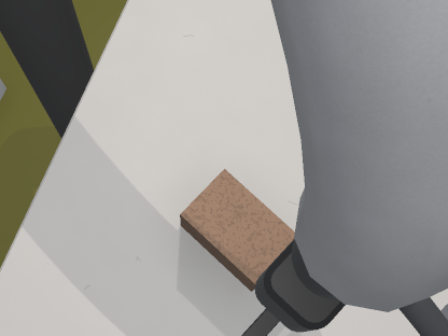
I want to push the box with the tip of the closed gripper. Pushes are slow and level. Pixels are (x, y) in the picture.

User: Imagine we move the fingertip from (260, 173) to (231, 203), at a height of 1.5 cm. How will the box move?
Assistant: It slides, and turns counterclockwise by about 20° (seen from above).
